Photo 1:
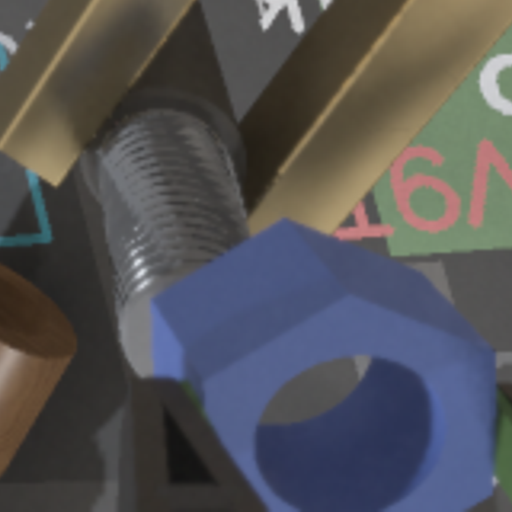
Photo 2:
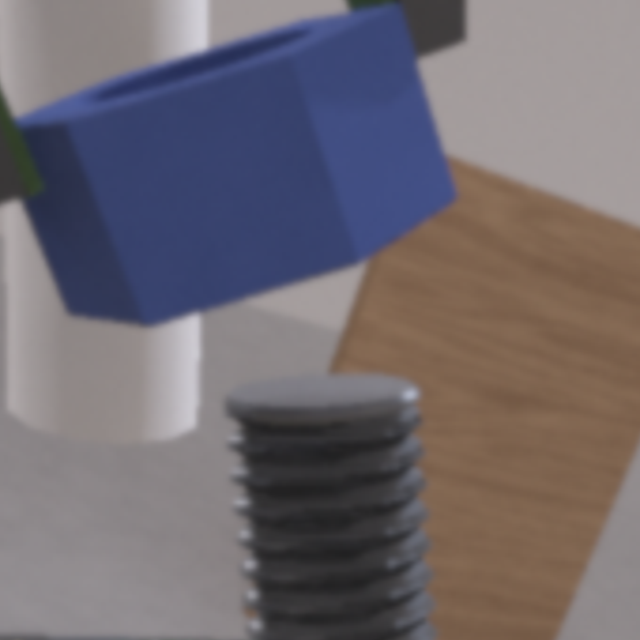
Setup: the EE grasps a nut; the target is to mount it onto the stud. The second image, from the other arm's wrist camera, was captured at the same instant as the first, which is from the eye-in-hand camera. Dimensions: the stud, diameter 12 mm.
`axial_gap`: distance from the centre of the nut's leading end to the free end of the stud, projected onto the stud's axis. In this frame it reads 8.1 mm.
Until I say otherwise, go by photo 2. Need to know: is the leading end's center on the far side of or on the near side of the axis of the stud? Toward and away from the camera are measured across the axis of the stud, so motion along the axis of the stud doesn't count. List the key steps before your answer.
Photo 2: leading end at [263, 260], stud at [321, 389]
Photo 1: leading end at [284, 349], stud at [199, 340]
Let g be the gap along the axis, d the offset away from photo 2's camera, and s the offset to the right in photo 2
s ≈ -2.6 mm
In photo 2 it looks 6.9 mm out along the axis: 0.99 g + 0.17 d = 6.9
In photo 1 it looks 1.0 mm out along the axis: 0.52 g + 0.71 d - 0.48 s = 1.0
Solving: g = 8.0 mm, d = -6.2 mm
=> near side
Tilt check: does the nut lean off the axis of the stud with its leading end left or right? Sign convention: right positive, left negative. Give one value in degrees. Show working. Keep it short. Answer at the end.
Leading end at [263, 260]
10 mm back along its center line: [195, 70]
If it were straight, that would be at [245, 61]
The difference has a component of 49.9 px left
At about 19.6 px/mm, that's 49.9 / 19.6 = 2.5 mm
Its rear end leans asin(2.5 / 10) = 14° that way, so its leading end points right
=> 14
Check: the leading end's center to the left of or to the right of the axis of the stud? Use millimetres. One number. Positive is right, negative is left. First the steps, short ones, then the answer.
Leading end at [263, 260], stud at [321, 389]
Gap along the axis ≈ 8.1 mm
Pushed straight on, it lands at [277, 410]
Its miss has a component of 45.9 px left
Scale that way ≈ 17.59 px/mm
Offset = 45.9 / 17.59 = 2.6 mm
=> -2.6
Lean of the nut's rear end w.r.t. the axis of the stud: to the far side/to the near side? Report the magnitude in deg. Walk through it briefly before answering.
If it were straight, the nut would be seen about 84° from end-on
It's seen about 81° from end-on
Its rear end leans 84 - 81 = 3° to the near side, so its leading end points to the far side
=> near side, 3°
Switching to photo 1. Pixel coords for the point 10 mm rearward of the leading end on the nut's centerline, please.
[348, 436]
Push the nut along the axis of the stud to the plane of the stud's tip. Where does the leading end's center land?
[268, 292]
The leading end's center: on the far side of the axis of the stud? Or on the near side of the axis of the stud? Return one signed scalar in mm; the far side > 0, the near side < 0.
-3.5
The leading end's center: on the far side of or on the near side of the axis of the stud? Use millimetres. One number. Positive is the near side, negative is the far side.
3.5
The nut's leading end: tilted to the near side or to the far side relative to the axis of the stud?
near side
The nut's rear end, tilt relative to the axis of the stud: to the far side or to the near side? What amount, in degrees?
far side, 6°
